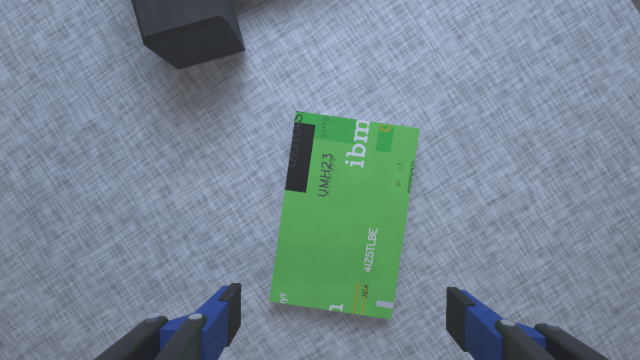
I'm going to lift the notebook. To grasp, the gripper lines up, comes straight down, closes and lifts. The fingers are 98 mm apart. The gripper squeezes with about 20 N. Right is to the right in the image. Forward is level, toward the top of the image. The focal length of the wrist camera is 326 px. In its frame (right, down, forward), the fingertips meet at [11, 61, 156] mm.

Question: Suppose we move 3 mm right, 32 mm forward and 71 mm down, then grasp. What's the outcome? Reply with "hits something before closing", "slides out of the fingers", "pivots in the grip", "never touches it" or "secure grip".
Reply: secure grip

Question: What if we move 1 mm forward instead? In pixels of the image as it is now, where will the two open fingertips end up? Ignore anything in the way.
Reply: [241, 303] and [445, 307]

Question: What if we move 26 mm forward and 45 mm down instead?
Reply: [259, 233] and [418, 235]

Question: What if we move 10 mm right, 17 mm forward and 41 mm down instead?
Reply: [275, 248] and [437, 251]
